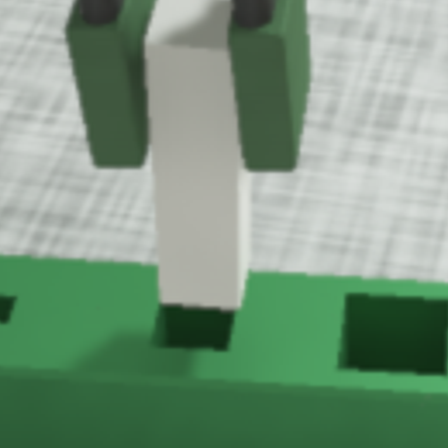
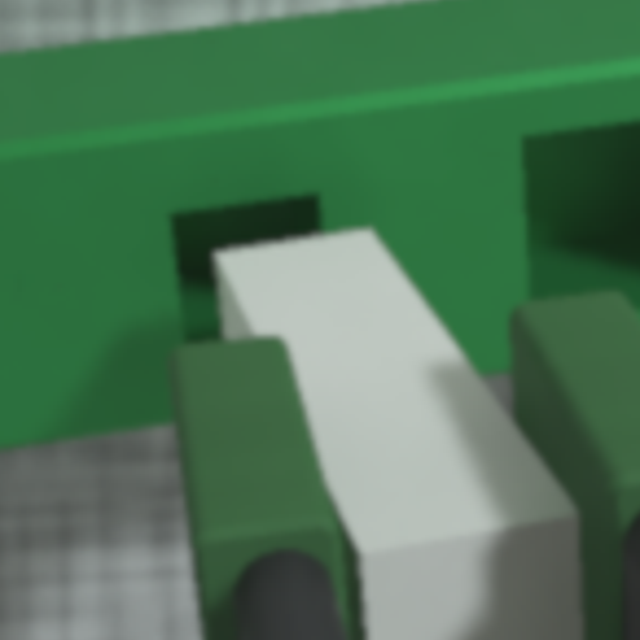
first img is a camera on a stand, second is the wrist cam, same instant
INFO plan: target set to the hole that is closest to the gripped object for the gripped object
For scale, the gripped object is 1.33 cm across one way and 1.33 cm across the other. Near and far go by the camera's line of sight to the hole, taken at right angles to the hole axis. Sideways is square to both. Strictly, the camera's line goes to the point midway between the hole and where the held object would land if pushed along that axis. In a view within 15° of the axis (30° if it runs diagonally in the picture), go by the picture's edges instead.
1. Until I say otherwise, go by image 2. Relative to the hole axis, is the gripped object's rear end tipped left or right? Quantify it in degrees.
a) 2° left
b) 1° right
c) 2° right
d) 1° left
c
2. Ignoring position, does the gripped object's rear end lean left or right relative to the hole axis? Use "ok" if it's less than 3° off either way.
ok
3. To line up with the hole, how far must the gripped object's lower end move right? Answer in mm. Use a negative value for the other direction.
-2.5
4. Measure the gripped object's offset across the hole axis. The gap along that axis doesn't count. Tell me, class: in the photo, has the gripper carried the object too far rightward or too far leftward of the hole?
It has carried it too far rightward.
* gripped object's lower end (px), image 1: (205, 278)
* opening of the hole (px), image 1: (194, 321)
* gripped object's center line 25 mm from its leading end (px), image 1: (202, 164)
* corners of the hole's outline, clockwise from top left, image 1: (162, 291), (238, 296), (228, 351), (149, 346)
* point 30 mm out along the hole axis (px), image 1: (182, 190)
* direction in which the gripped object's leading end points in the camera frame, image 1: [-0.09, 0.70, 0.71]
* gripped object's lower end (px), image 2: (300, 313)
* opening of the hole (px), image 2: (251, 272)
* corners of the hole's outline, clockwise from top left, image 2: (169, 213), (319, 192), (331, 329), (185, 351)
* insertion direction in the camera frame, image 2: [-0.16, -0.32, 0.93]
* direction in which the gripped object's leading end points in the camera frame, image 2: [-0.19, -0.31, 0.93]
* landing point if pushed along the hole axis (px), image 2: (280, 269)
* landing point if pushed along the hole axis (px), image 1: (209, 322)
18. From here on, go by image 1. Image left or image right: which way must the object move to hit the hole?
Image left
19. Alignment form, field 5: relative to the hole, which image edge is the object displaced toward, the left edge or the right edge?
Right edge
